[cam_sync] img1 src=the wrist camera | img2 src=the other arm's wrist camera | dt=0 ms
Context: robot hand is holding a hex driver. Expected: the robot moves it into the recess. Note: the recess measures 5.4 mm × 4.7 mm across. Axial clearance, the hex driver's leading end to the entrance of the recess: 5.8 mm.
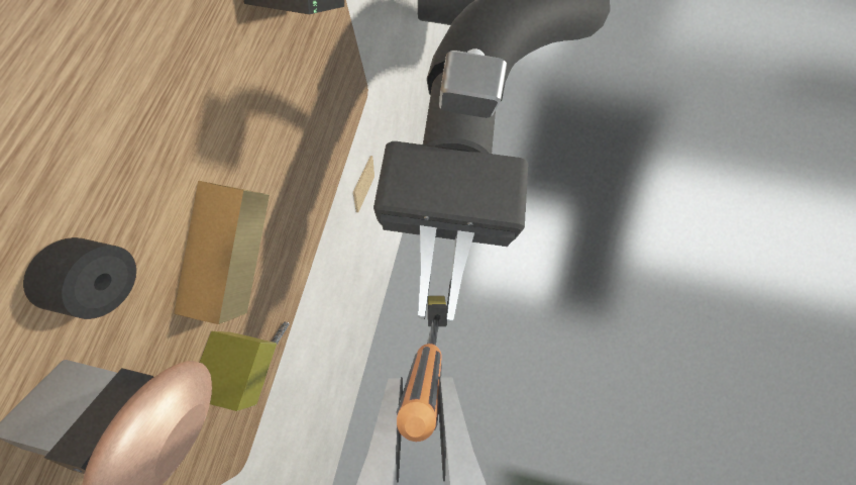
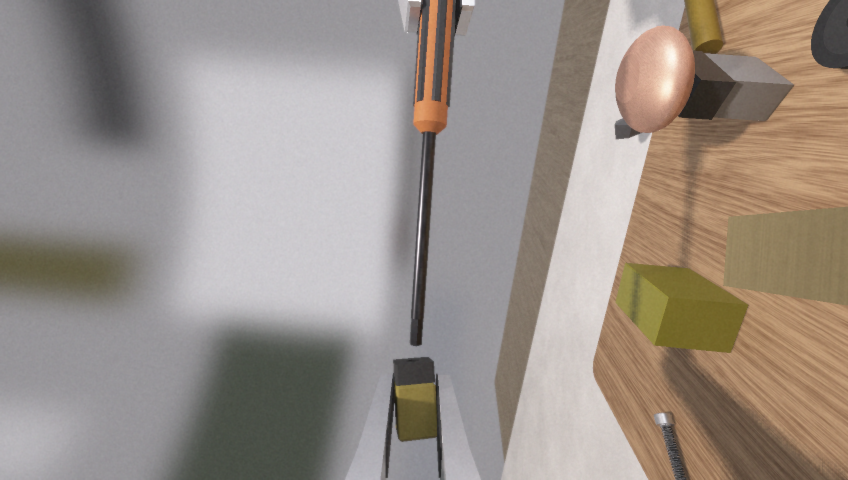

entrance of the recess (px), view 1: (437, 317)
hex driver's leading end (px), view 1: (436, 320)
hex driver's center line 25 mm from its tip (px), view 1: (434, 328)
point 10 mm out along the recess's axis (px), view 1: (438, 323)
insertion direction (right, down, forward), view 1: [-0.03, -0.22, 0.98]
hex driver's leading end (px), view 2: (415, 344)
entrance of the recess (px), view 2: (412, 360)
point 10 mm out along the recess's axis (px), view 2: (411, 332)
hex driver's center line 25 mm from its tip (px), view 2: (419, 277)
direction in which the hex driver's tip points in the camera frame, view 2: [-0.07, 1.00, 0.02]
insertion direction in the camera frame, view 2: [0.06, 0.98, -0.20]
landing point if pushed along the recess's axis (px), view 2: (416, 360)
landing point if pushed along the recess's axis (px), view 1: (435, 316)
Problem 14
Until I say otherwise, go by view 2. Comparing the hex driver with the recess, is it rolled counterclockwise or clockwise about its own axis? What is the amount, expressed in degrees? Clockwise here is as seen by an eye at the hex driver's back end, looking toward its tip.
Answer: Unclear from this view: somewhere between 17° clockwise and 19° counterclockwise. I'd look again from closer, or from another side.
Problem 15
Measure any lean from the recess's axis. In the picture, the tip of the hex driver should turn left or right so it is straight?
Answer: right
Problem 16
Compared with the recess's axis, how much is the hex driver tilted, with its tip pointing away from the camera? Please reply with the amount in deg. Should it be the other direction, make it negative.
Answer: 13
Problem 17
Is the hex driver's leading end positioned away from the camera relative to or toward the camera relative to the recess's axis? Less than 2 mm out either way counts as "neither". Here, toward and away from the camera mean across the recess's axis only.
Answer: neither
